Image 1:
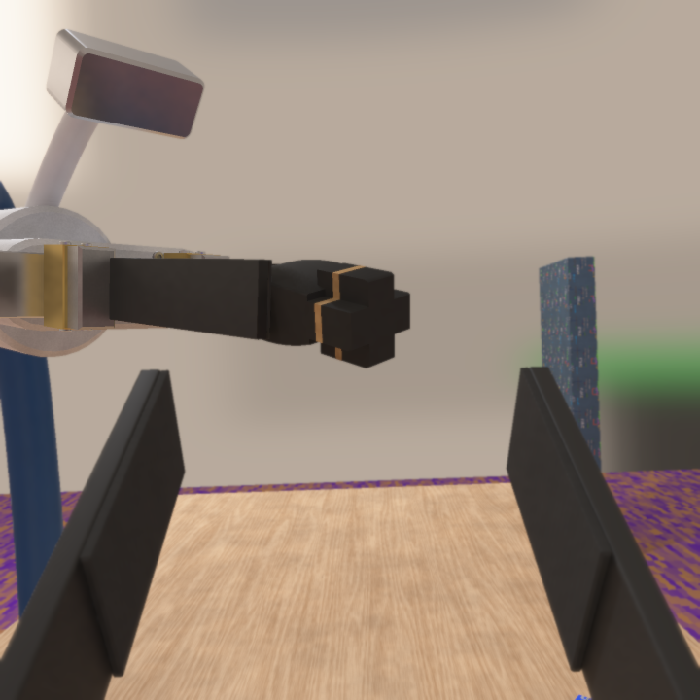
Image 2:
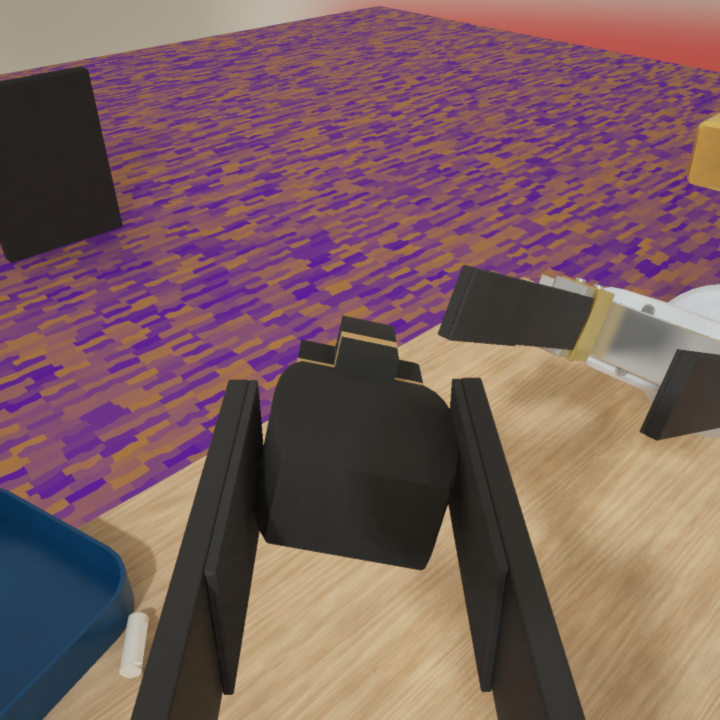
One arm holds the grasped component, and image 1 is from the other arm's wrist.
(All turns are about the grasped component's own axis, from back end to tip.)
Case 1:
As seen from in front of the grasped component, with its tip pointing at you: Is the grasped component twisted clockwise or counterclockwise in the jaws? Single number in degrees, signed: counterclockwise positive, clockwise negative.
13.0

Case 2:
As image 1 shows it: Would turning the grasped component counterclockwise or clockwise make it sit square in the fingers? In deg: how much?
13.0° clockwise

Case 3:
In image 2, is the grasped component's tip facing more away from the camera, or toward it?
away

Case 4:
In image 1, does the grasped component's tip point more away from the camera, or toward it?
toward

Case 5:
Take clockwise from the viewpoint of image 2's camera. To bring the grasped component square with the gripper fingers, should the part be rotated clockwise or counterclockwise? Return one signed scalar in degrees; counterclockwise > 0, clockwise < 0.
13.0
